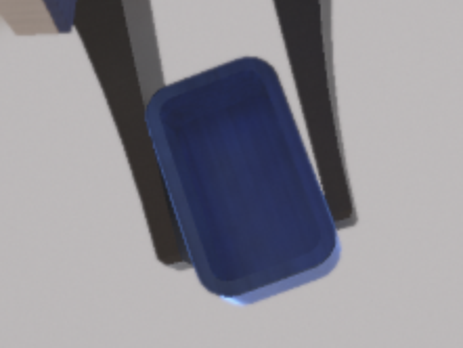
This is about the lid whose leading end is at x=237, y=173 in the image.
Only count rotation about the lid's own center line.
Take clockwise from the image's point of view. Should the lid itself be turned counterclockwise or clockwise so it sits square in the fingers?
clockwise
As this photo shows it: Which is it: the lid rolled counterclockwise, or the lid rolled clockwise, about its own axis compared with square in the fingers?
counterclockwise
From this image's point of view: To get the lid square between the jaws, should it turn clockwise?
yes
